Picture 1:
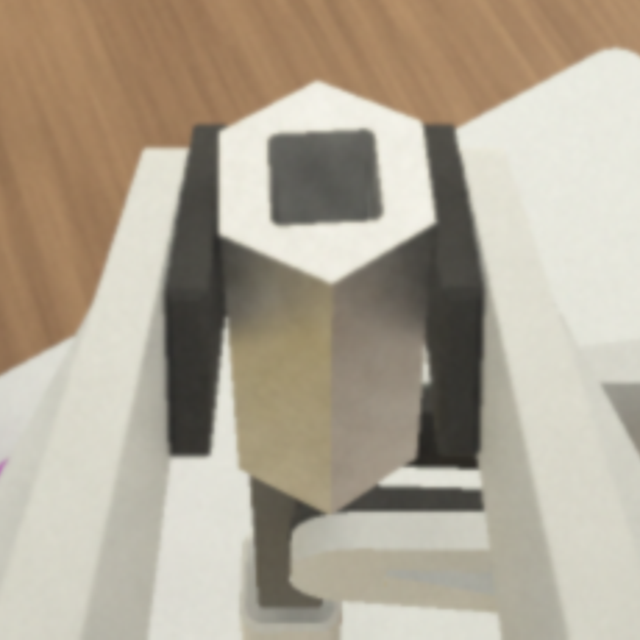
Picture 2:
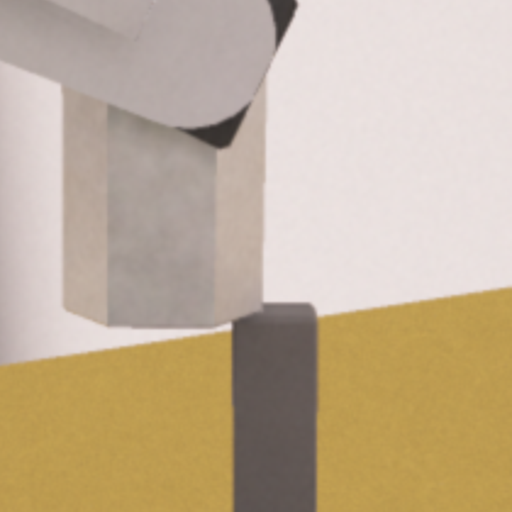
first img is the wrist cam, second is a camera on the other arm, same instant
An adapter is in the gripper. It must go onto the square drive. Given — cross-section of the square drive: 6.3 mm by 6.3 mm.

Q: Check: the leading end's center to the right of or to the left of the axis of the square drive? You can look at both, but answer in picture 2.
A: left
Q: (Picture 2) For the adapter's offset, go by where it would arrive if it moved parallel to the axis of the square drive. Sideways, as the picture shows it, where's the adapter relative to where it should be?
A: Too far left
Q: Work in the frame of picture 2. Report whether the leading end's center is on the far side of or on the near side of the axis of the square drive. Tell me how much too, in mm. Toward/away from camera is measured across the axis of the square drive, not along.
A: near side, 2.9 mm
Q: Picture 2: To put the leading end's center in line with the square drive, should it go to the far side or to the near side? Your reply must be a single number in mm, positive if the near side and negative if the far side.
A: -2.9
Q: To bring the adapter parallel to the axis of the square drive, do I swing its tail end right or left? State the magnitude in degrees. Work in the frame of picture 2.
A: left, 1 degree
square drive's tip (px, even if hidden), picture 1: (282, 315)
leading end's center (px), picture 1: (324, 416)
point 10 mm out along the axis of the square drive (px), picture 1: (280, 243)
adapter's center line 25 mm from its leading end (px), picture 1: (324, 214)
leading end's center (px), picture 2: (163, 312)
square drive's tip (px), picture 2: (274, 308)
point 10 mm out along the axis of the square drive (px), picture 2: (274, 176)
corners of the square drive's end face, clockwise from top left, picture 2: (240, 302), (309, 302), (311, 315), (238, 315)
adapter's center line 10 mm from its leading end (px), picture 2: (164, 175)
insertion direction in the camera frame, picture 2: [0.00, 0.99, 0.17]
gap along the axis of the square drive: 0.3 mm
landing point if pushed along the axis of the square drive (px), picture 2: (163, 316)
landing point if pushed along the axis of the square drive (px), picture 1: (324, 418)
